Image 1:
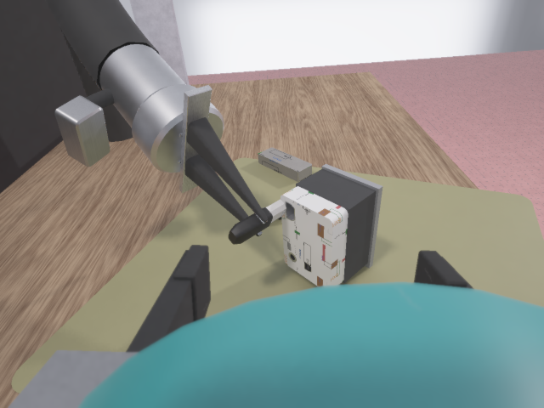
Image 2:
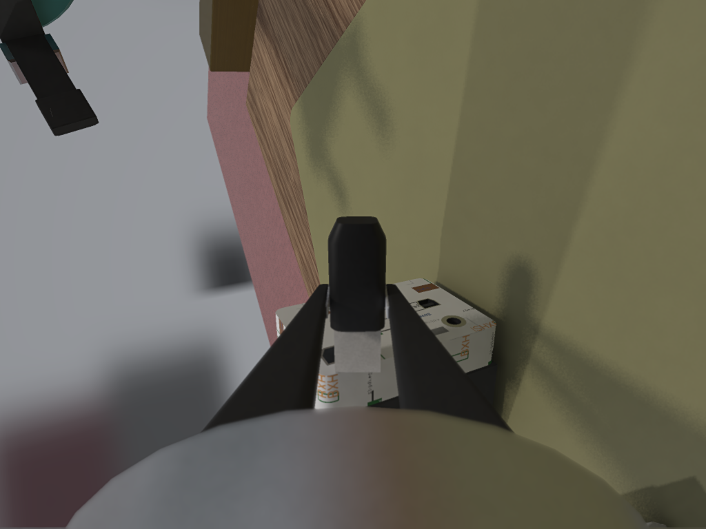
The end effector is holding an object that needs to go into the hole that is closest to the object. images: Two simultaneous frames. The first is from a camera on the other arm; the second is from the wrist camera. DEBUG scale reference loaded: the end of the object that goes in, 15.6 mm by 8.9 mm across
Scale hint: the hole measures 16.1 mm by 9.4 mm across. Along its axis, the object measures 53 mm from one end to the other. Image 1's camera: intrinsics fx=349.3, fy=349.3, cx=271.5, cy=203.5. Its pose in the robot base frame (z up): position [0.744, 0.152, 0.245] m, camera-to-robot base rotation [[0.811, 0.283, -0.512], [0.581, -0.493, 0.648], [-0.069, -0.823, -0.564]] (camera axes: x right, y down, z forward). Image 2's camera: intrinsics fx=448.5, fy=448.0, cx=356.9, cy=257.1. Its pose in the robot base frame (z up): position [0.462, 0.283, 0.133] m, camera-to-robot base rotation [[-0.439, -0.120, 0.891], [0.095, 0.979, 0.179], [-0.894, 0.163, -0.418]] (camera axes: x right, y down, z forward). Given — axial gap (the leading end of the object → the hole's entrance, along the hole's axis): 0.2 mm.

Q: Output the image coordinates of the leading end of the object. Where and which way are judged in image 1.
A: (281,208)
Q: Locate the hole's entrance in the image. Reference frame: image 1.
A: (290,212)
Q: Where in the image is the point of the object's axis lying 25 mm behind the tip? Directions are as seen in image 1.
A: (259,221)
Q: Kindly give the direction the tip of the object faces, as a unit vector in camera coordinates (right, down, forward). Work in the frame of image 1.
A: [0.73, -0.43, 0.53]
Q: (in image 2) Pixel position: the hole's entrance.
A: (343,351)
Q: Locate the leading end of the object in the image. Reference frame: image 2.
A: (357,365)
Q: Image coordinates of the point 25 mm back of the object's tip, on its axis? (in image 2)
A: (357,301)
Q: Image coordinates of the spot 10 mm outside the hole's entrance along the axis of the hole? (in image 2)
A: (342,328)
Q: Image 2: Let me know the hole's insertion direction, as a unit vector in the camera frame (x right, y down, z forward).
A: [0.00, 0.93, 0.35]
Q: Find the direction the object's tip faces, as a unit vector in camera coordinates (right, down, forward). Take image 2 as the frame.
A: [0.00, 0.93, 0.35]
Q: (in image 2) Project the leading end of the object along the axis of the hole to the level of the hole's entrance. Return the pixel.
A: (357,365)
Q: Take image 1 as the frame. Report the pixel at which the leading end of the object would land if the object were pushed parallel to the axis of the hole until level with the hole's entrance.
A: (281,207)
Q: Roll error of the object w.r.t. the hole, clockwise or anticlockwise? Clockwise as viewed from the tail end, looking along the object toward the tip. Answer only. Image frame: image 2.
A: clockwise
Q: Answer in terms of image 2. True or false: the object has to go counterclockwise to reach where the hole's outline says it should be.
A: True.
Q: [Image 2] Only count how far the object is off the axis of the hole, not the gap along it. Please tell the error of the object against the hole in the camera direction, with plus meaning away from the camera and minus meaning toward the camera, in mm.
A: -9.1 mm
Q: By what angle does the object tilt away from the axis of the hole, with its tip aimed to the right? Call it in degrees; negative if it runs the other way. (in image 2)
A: 0
